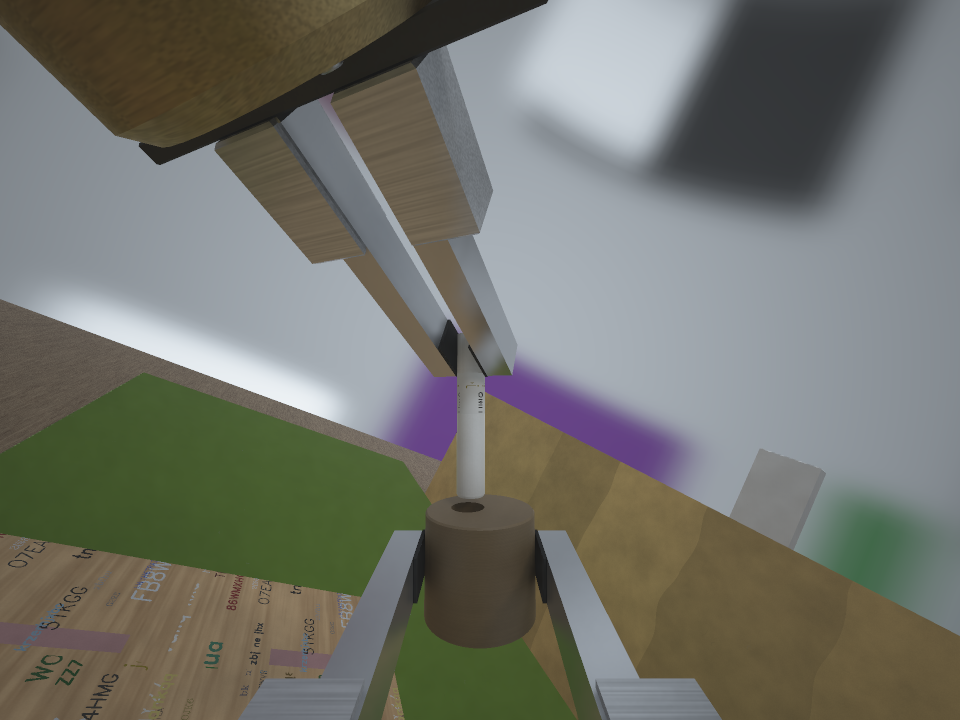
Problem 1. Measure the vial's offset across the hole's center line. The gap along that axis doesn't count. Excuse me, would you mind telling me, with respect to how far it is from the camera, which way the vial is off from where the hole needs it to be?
Too far from the camera

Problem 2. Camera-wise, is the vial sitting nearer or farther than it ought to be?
farther

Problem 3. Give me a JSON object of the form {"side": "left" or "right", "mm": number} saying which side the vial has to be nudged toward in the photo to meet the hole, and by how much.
{"side": "left", "mm": 1.2}

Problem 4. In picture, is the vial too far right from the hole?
Yes
